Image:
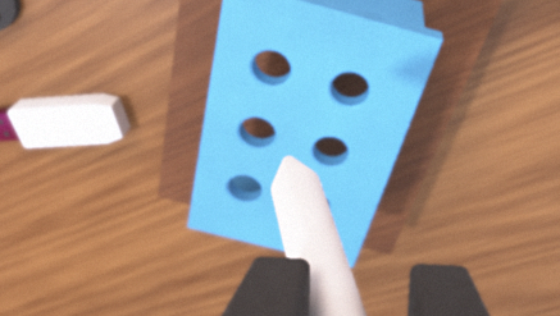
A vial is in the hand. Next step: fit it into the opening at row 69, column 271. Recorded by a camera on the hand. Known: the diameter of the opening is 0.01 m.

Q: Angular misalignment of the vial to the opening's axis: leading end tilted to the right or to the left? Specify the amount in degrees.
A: Left, 18°
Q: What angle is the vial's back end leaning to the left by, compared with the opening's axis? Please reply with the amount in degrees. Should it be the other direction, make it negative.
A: -18
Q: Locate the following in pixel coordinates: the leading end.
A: (288, 160)
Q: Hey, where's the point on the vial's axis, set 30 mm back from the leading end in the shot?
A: (321, 274)
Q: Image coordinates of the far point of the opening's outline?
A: (266, 85)
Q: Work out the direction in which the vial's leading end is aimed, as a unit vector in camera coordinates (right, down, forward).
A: [-0.25, -0.53, 0.81]
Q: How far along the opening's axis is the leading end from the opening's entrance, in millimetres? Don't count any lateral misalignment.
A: 37 mm
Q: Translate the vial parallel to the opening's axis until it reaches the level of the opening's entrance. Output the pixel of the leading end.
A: (311, 73)
